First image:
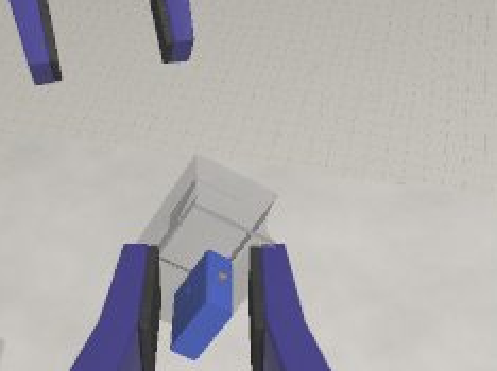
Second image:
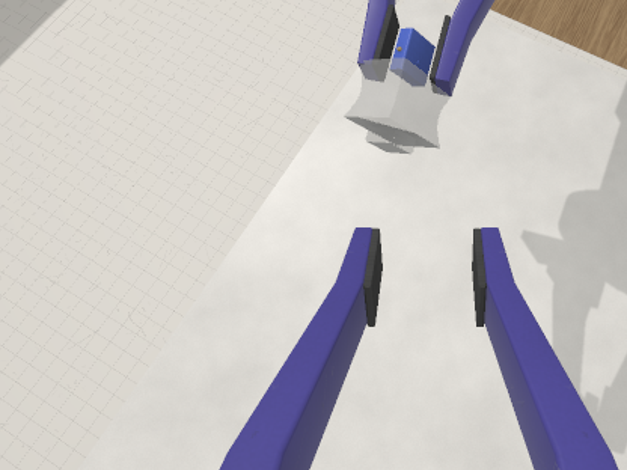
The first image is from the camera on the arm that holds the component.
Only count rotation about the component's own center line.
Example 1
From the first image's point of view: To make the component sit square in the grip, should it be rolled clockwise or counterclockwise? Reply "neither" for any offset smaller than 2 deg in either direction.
Counterclockwise
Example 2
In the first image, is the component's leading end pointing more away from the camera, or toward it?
Away
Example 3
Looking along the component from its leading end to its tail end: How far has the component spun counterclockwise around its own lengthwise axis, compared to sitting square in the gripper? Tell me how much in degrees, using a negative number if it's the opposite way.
31
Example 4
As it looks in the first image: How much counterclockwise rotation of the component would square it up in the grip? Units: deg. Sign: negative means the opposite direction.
31
